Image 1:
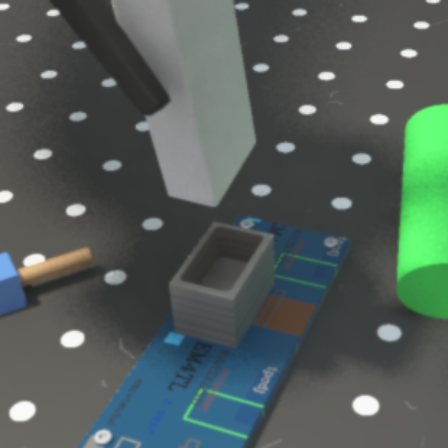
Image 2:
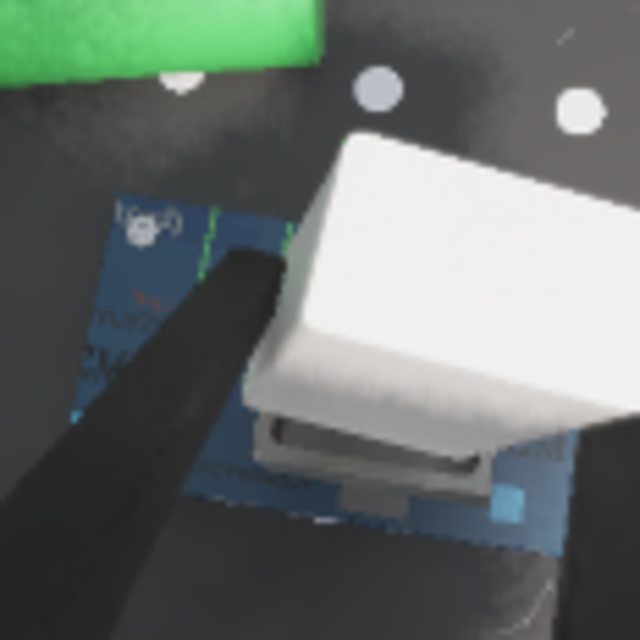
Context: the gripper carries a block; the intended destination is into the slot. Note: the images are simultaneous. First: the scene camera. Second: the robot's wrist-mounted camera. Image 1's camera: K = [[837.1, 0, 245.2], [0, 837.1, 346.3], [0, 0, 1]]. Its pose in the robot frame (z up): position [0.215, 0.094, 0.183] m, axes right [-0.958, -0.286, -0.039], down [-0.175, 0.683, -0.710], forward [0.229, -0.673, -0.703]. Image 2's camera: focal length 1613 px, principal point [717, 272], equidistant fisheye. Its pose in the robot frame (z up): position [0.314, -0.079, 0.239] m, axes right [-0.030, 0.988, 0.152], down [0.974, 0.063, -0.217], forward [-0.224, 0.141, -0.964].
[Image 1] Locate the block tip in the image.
[212, 167]
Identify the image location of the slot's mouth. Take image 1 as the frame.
[222, 257]
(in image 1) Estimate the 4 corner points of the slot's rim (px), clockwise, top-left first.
[216, 225], [265, 236], [229, 292], [177, 280]
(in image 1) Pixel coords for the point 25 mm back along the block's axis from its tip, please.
[196, 94]
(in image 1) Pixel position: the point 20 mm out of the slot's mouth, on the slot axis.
[218, 202]
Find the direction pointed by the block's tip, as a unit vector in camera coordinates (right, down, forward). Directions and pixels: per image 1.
[0.13, 0.56, 0.82]
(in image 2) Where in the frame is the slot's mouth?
[382, 400]
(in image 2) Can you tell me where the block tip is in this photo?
[368, 369]
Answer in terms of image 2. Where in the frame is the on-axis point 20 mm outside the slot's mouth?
[373, 376]
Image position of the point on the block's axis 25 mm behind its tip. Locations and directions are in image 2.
[404, 342]
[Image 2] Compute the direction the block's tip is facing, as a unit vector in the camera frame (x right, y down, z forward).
[-0.35, 0.16, 0.92]
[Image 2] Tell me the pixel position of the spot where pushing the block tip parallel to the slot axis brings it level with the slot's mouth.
[382, 407]
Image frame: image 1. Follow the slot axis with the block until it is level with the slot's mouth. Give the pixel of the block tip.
[219, 257]
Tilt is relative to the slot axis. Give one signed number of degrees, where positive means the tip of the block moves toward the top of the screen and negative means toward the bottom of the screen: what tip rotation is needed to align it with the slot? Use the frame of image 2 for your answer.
-3
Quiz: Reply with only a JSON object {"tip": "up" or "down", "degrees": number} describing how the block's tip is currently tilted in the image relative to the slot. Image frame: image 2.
{"tip": "up", "degrees": 3}
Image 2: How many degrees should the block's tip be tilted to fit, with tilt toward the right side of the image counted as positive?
12°
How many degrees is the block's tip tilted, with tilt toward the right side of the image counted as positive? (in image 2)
-12°
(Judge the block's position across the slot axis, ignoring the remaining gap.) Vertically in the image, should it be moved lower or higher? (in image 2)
Higher
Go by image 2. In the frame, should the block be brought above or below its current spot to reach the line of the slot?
Above
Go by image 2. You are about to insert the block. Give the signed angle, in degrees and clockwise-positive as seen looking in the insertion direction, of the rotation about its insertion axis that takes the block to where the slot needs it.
-3°
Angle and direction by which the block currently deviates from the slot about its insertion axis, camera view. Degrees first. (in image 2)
3° clockwise
